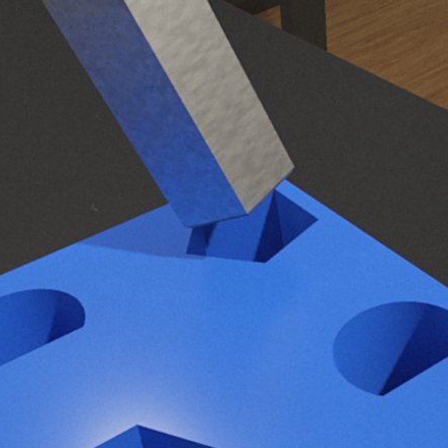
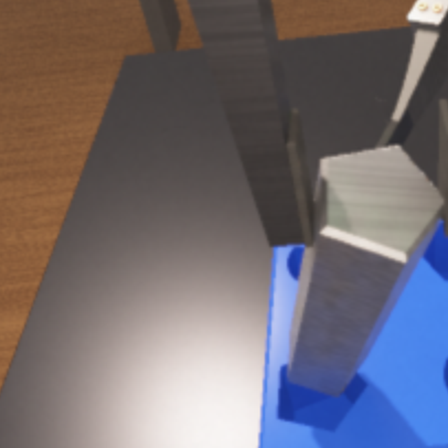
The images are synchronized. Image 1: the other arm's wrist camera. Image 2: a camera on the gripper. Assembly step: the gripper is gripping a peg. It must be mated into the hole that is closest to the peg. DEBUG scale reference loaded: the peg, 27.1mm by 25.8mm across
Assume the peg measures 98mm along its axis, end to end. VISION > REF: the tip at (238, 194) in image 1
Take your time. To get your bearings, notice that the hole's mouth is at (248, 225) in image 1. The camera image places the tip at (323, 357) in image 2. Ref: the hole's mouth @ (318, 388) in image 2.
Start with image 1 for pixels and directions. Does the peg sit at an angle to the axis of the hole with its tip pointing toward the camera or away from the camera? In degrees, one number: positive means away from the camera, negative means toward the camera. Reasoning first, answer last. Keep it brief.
If it were straight, the peg would be seen about 60° from end-on
It's seen about 68° from end-on
Its tail end leans 68 - 60 = 8° away from the camera, so its tip points toward the camera
Answer: -8
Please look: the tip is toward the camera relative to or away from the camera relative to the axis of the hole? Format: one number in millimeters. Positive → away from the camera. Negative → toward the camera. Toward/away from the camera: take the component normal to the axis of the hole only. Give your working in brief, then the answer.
Image 1: tip at (238, 194), hole at (248, 225)
Image 2: tip at (323, 357), hole at (318, 388)
Let g be the gap along the axis, d the offset away from image 1's camera, and s the offset to the right in image 1
s ≈ -0.9 mm
In image 1 it looks 7.1 mm out along the axis: 0.84 g + 0.54 d = 7.1
In image 2 it looks 9.1 mm out along the axis: 0.5 g - 0.68 d + 0.53 s = 9.1
Solving: g = 11.9 mm, d = -5.3 mm
Answer: -5.3
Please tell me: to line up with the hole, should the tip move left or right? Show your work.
Tip at (238, 194), hole at (248, 225)
Gap along the axis ≈ 11.9 mm
Pushed straight in, it lands at (246, 238)
Its miss has a component of 3.9 px left
Scale that way ≈ 4.32 px/mm
Offset = 3.9 / 4.32 = 0.9 mm
Answer: right
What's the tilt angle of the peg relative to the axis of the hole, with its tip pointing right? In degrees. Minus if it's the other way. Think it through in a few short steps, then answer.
Tip at (238, 194)
30 mm back along its center line: (169, 75)
If it were straight, that would be at (213, 66)
The difference has a component of 45.0 px left
At about 4.97 px/mm, that's 45.0 / 4.97 = 9.1 mm
Its tail end leans asin(9.1 / 30) = 18° that way, so its tip points right
Answer: 18
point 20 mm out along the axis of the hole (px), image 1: (233, 150)
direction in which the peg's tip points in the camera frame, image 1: [0.42, 0.77, 0.48]
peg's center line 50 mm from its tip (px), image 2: (345, 295)
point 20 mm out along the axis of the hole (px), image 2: (310, 356)
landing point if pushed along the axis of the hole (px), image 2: (327, 375)
